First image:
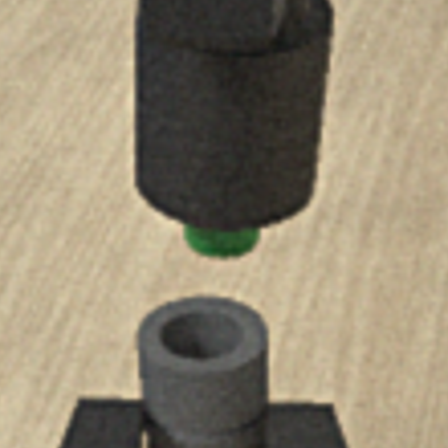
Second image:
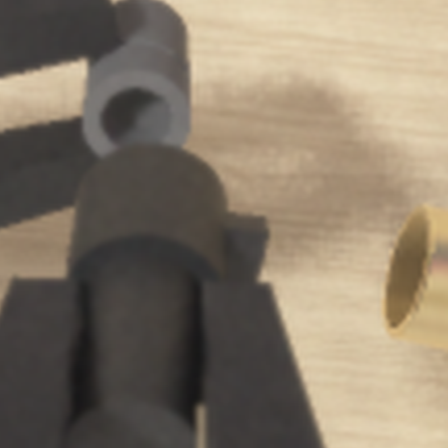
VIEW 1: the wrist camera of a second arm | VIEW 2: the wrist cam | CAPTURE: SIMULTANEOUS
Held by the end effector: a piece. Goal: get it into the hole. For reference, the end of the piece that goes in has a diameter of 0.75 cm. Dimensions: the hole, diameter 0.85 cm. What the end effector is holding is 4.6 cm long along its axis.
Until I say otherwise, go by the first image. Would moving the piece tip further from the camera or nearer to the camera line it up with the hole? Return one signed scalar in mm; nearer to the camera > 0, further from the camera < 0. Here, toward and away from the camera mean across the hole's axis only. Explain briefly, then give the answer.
The first image: tip at (221, 238), hole at (202, 332)
The second image: tip at (154, 174), hole at (136, 121)
Let g be the gap along the axis, d the offset away from the first image's camera, and s the offset to the right in the first image
s ≈ 2.2 mm
In the first image it looks 9.1 mm out along the axis: 0.81 g + 0.59 d - 0.01 s = 9.1
In the second image it looks 2.2 mm across the axis (right is positive): 0.98 d + 0.19 s = 2.2
Solving: g = 9.9 mm, d = 1.8 mm
Answer: 1.8
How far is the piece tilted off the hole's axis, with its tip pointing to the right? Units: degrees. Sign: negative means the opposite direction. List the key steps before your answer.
Tip at (221, 238)
10 mm back along its center line: (226, 148)
If it were straight, that would be at (218, 145)
The difference has a component of 7.7 px to the right
At about 10.83 px/mm, that's 7.7 / 10.83 = 0.7 mm
Its tail end leans asin(0.7 / 10) = 4° that way, so its tip points to the left
Answer: -4
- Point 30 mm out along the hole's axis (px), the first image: (191, 52)
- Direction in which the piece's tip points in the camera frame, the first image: [-0.04, 0.73, 0.68]
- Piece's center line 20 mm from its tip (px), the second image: (146, 279)
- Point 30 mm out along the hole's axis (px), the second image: (132, 252)
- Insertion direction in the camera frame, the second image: [0.04, -0.58, 0.82]
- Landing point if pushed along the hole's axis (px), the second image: (154, 134)
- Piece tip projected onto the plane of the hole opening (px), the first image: (223, 321)
